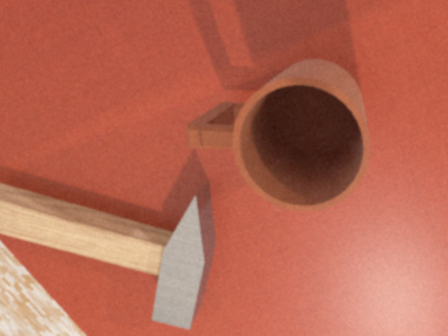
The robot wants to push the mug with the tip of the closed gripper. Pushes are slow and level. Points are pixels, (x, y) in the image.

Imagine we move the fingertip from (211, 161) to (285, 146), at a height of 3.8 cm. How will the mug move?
It slides, and turns counterclockwise by about 10° (seen from above).
